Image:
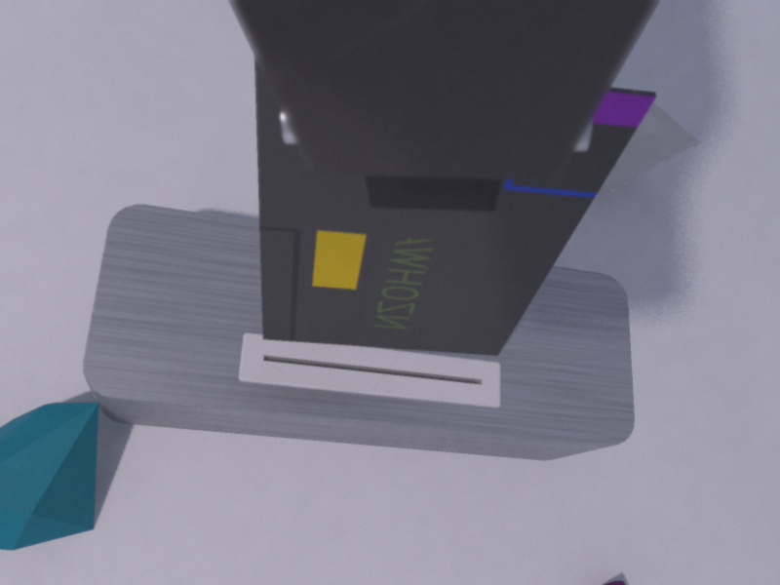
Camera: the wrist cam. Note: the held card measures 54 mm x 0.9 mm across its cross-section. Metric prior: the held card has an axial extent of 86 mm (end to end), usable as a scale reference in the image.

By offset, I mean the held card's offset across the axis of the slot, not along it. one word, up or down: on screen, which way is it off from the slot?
up
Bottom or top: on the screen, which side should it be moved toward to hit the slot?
bottom
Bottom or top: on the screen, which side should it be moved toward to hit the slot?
bottom
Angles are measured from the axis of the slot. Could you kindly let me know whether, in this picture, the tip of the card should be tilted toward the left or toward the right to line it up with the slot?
The tip should be tilted toward the left.
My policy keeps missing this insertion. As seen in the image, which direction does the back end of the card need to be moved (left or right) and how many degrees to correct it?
Right, 7 degrees
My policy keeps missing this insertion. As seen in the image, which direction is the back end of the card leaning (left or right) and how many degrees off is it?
Left, 7 degrees
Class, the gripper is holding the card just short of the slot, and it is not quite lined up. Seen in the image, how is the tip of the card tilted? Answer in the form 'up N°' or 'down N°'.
down 11°
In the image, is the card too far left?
Yes
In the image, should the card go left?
No
